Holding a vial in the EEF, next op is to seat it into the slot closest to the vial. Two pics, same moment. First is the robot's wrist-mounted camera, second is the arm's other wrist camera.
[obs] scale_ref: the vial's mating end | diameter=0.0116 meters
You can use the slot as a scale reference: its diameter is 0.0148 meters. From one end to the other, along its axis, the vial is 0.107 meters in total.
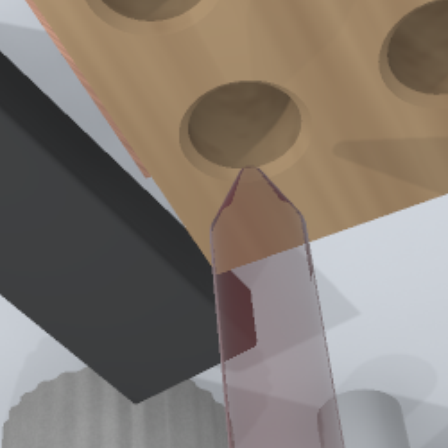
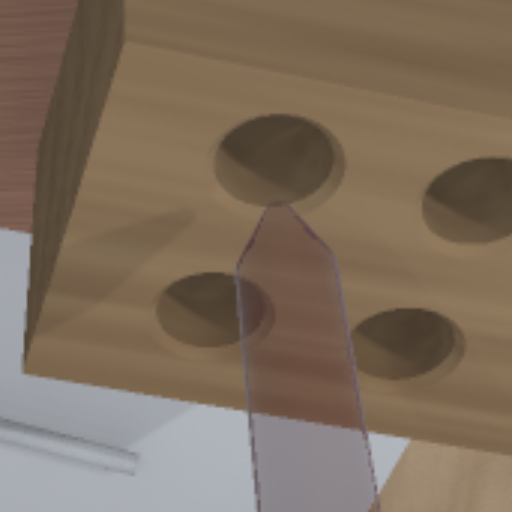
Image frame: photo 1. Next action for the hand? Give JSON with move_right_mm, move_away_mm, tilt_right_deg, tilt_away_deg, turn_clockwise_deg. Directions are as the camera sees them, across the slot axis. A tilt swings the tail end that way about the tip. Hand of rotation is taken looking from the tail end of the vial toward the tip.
{"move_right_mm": 0.1, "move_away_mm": -0.3, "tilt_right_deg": 0, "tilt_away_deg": 0, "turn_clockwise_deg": 0}
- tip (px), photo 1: (250, 174)
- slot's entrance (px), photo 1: (245, 132)
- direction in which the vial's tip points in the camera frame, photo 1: [0.02, -0.64, 0.76]
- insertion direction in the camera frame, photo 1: [0.01, -0.65, 0.76]
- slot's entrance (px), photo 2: (274, 169)
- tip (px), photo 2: (278, 209)
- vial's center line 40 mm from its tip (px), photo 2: (315, 490)
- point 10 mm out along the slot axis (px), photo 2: (281, 225)
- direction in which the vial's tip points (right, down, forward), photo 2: [0.02, -0.64, 0.76]
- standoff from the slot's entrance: 7.6 mm
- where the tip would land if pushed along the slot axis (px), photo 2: (272, 167)
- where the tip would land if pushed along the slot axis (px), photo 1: (245, 134)
